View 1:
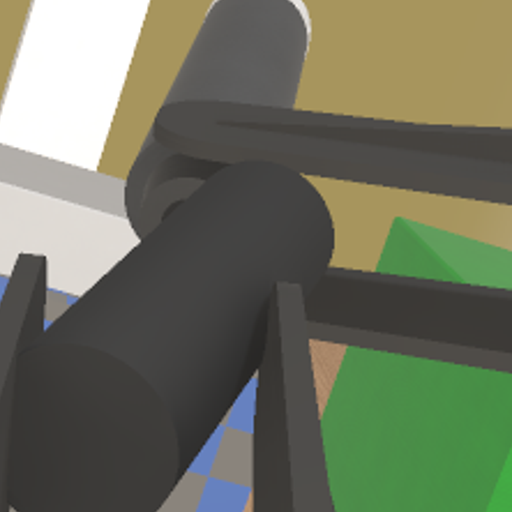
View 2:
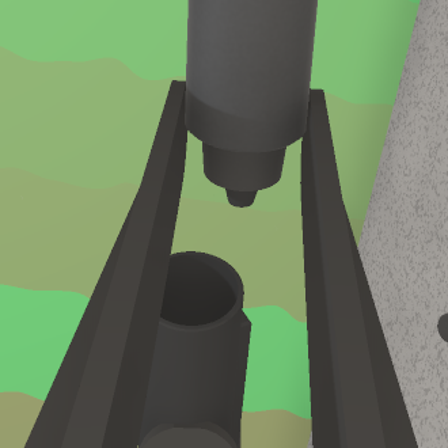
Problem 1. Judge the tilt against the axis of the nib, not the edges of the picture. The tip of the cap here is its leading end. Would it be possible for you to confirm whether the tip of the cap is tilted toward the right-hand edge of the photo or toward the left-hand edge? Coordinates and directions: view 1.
It is tilted toward the right-hand edge.
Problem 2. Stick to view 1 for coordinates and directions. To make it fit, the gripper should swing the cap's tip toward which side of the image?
Left
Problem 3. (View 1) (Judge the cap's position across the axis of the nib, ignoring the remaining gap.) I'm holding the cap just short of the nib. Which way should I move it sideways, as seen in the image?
Left.
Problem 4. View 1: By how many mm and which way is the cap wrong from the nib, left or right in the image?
8.8 mm right
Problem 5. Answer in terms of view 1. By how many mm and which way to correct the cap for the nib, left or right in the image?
8.8 mm left
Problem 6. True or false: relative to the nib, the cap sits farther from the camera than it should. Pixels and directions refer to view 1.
False
